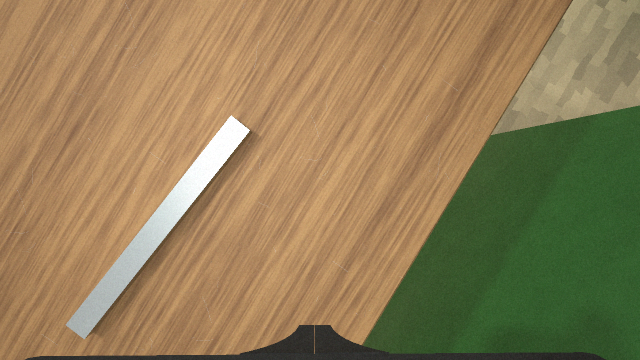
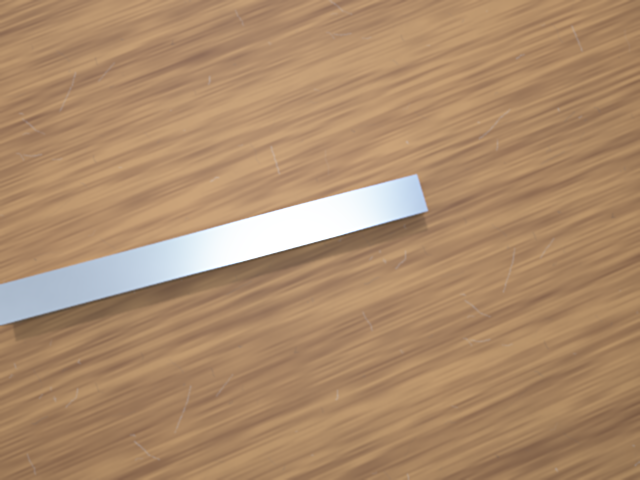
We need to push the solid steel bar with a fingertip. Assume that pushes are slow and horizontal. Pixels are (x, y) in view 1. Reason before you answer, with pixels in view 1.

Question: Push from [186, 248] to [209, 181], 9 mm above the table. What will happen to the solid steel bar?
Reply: Center of mass: [160, 226]
Looking along the push, its line passes 27 mm right of the center of mass.
The fingertip meets that side 71° from head-on, so it slides along it, and the force ends up near the center of mass.
Answer: It slides along with almost no turn.
